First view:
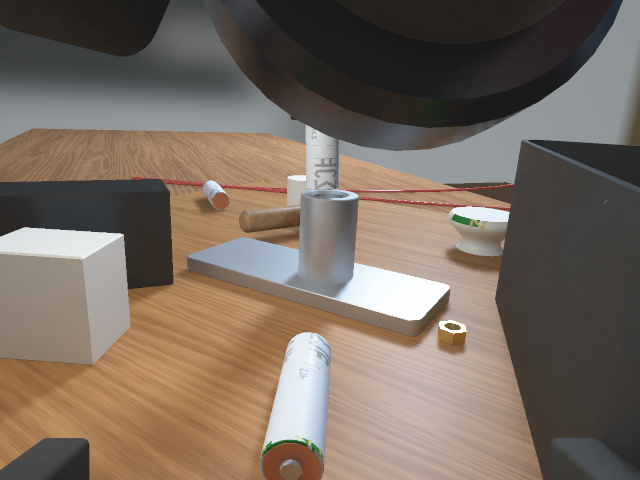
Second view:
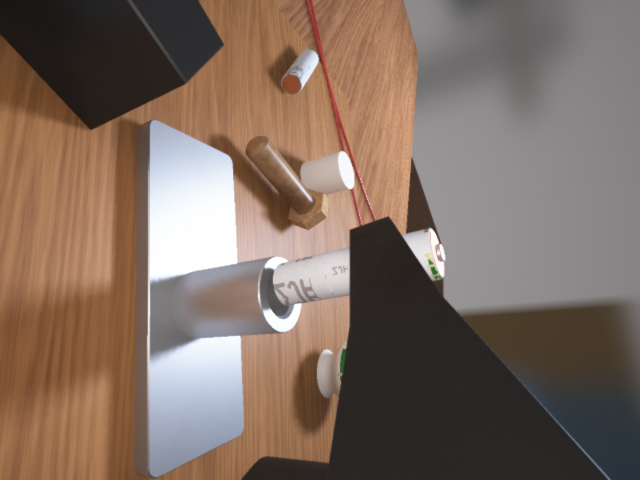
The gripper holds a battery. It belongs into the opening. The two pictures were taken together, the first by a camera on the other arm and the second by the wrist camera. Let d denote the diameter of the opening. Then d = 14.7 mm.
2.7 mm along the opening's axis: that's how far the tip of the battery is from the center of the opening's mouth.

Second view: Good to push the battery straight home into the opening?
No. Swing the battery's back end 3° down in the image, pivoting on its tip. Shift the battery 3.0 mm down in the image and 1.8 mm away from the camera. Then push it straight in.
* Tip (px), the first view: (322, 187)
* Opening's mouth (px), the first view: (330, 194)
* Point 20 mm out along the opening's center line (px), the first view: (332, 148)
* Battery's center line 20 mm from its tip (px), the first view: (322, 141)
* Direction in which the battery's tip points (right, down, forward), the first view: [0.00, 0.96, 0.27]
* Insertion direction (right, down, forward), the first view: [-0.05, 0.96, 0.28]
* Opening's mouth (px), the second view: (282, 293)
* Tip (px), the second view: (284, 284)
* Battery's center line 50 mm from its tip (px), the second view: (437, 253)
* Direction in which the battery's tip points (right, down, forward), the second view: [-0.87, 0.22, 0.44]
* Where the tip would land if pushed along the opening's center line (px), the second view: (278, 285)
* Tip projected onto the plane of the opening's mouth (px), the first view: (322, 193)
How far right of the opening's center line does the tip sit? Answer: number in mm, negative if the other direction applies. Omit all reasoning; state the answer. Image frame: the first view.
-3.5
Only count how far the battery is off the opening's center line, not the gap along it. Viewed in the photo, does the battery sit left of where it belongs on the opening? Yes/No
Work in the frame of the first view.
Yes
